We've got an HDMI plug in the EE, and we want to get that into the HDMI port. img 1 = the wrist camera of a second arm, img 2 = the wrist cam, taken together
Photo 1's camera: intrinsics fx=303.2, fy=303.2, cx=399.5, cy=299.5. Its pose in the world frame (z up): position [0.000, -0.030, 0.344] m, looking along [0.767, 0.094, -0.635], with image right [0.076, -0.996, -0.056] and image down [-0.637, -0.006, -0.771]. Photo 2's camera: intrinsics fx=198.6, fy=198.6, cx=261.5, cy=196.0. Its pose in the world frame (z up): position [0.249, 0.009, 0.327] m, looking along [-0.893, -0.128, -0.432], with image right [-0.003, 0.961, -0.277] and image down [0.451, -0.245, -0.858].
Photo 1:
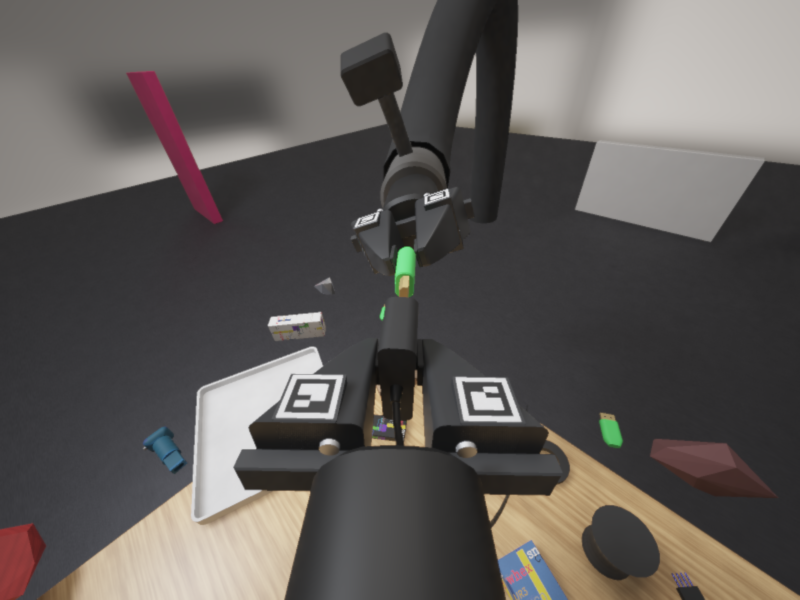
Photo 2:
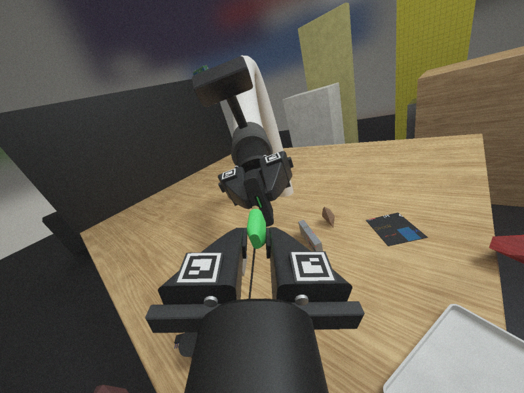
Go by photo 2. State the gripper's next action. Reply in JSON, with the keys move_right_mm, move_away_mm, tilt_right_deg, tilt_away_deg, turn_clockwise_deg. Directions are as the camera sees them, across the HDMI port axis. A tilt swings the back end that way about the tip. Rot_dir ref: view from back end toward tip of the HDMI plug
{"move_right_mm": 0.2, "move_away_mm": 1.7, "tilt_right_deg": 0, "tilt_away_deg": 0, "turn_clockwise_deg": 0}
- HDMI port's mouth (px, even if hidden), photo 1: [401, 336]
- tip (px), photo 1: [403, 298]
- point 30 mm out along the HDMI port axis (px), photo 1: [405, 291]
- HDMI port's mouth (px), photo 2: [259, 202]
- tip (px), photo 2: [258, 213]
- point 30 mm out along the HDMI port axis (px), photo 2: [257, 219]
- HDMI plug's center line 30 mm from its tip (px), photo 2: [256, 235]
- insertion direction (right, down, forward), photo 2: [0.02, -0.40, 0.92]
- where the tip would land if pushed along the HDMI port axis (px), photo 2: [259, 200]
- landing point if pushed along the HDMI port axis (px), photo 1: [400, 333]

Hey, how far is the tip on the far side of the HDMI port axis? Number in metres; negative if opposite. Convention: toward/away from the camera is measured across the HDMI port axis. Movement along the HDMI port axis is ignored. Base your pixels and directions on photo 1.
-0.0016

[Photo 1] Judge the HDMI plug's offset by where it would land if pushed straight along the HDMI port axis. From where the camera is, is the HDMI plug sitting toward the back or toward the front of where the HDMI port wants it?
front
